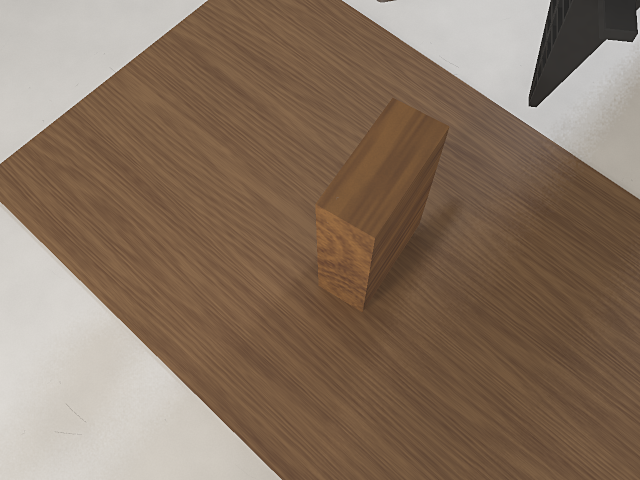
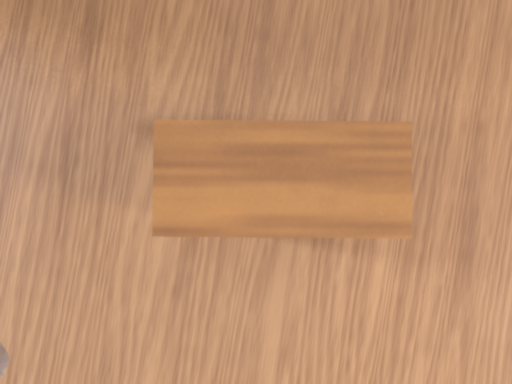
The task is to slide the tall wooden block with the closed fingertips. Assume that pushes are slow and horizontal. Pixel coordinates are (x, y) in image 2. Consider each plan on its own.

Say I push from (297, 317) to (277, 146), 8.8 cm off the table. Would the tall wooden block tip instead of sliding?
Yes

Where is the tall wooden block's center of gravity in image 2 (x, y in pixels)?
(275, 186)

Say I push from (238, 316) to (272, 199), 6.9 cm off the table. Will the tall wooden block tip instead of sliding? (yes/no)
yes
